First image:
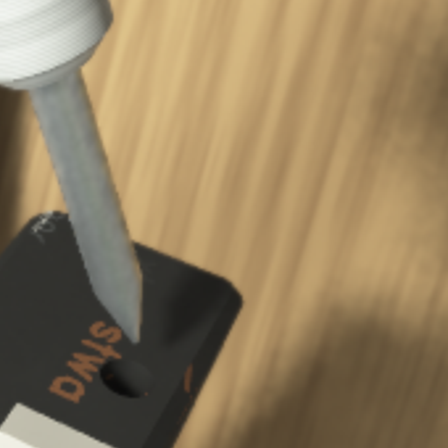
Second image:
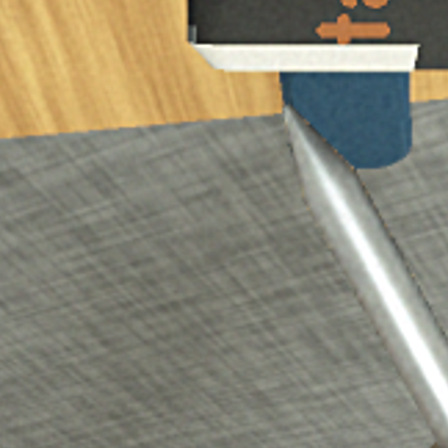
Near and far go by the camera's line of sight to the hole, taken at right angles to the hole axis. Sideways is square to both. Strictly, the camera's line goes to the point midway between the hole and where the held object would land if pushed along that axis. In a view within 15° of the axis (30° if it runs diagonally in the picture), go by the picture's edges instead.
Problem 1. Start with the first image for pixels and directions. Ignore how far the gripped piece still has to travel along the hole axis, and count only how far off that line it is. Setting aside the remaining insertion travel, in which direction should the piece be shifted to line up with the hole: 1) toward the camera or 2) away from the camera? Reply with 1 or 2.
1

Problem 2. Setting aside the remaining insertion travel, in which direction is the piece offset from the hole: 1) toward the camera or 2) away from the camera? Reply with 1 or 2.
2

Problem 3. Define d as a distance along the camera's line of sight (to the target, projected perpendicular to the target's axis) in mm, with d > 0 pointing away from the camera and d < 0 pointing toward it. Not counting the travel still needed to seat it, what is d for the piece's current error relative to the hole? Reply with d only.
1.0

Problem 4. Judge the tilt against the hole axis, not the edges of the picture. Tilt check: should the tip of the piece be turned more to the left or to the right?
left
